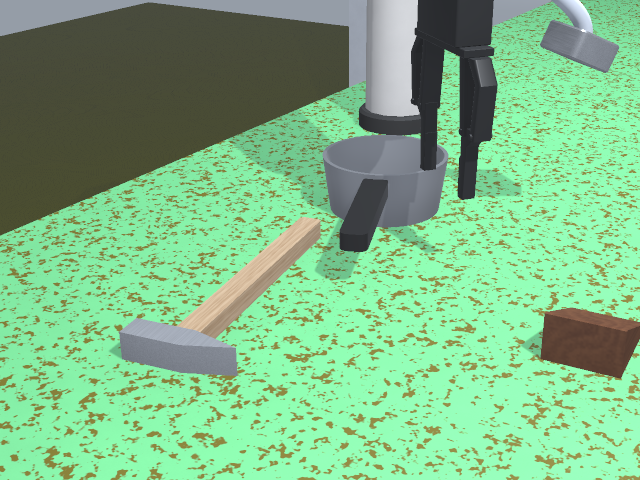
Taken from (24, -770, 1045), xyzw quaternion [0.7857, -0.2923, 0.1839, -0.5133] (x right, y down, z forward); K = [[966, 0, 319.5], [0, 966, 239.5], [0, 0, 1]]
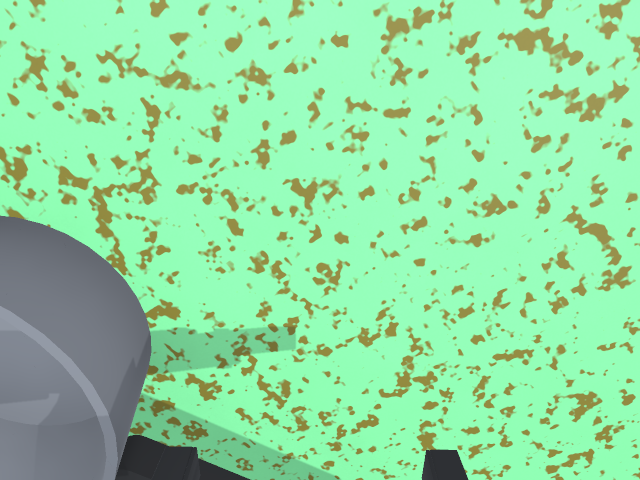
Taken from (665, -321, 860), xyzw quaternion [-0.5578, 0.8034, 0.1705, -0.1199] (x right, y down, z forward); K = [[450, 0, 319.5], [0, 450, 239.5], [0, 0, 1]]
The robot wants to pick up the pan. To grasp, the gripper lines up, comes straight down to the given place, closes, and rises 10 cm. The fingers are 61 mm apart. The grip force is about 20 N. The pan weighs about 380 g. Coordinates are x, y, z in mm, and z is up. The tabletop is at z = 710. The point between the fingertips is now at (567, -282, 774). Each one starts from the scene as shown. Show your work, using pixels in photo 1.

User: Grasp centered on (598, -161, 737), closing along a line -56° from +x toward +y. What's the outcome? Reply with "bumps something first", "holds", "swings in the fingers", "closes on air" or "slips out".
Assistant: Open fingertips: (337, 174) and (402, 180)
Their height above the table: 27 mm
Way in: a finger hits the pan at (328, 151).
Answer: bumps something first

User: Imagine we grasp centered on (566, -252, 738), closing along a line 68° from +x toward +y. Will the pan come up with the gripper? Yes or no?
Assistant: Open fingertips: (402, 200) and (432, 226)
Their height above the table: 28 mm
Way in: a finger hits the pan at (407, 174).
Answer: No
